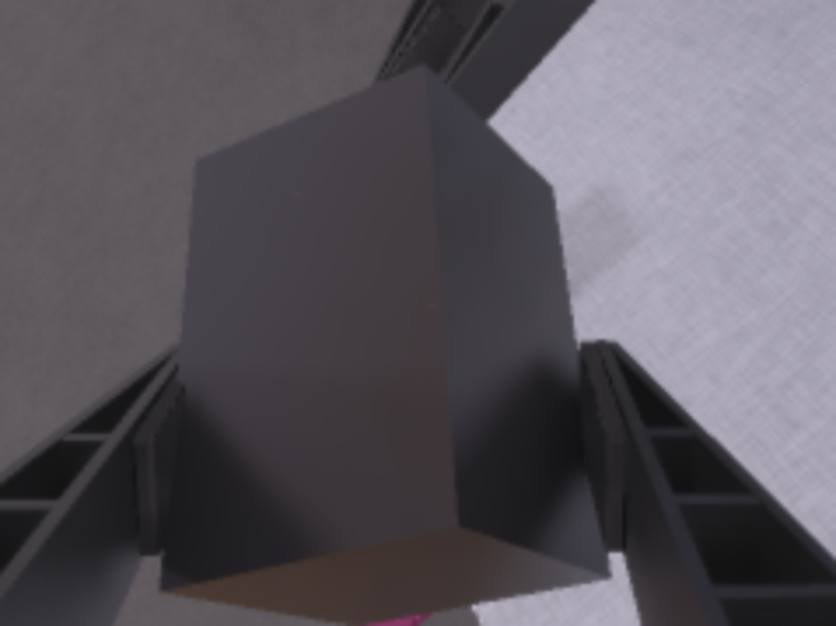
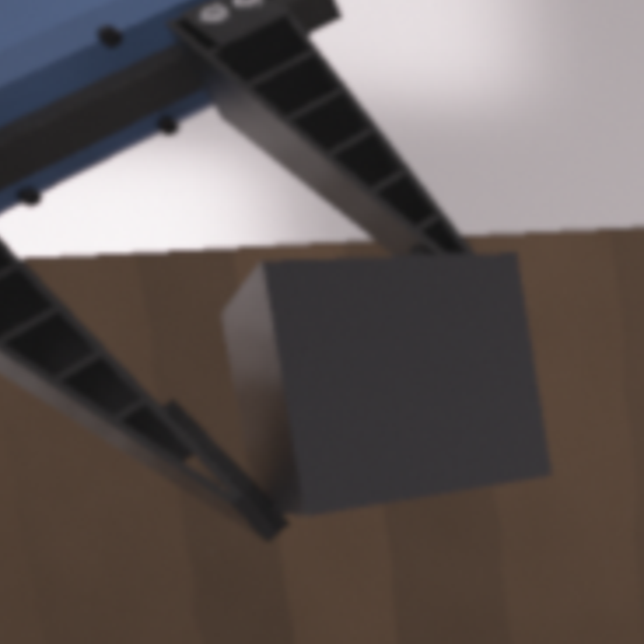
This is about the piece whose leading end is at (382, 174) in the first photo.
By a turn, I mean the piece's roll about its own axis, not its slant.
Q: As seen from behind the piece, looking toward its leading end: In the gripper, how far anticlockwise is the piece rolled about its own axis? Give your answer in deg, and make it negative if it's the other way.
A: 30
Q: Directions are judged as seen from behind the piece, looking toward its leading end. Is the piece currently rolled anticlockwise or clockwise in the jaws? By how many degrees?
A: anticlockwise, 30°
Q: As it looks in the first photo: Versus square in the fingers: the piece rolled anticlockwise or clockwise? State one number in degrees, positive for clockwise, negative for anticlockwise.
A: -30
